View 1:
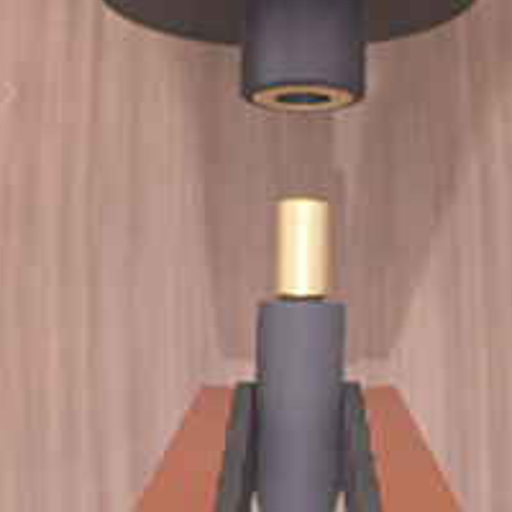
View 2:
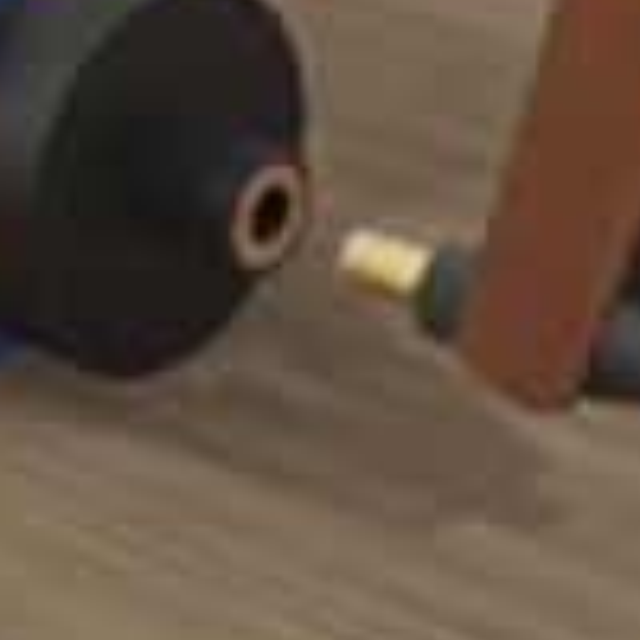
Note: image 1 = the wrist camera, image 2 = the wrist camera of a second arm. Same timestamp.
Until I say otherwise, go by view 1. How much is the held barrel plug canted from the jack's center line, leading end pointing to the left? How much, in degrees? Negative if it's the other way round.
-1
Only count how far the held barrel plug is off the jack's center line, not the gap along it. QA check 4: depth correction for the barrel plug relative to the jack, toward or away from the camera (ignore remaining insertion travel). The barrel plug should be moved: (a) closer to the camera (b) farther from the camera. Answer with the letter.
a
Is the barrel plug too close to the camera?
No.
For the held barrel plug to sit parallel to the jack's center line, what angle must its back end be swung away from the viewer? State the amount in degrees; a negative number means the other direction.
0
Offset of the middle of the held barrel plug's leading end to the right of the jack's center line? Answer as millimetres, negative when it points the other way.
0
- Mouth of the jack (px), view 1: (302,98)
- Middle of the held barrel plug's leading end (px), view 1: (303,196)
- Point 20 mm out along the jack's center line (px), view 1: (302,291)
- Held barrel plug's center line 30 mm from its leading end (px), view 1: (297,485)
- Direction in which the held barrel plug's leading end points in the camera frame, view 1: [0.02, -0.99, 0.15]
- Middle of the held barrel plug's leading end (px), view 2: (351,256)
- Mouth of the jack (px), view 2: (269,214)
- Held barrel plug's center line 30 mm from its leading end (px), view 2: (612,351)
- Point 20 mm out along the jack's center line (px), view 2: (434,274)
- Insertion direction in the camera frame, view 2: [-0.76, -0.19, 0.62]
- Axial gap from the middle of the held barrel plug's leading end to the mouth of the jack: 10 mm
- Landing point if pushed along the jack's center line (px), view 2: (269,226)
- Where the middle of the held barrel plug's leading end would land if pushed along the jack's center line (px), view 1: (303,101)
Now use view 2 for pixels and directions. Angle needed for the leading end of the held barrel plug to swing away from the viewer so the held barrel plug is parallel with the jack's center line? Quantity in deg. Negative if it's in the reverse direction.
-1
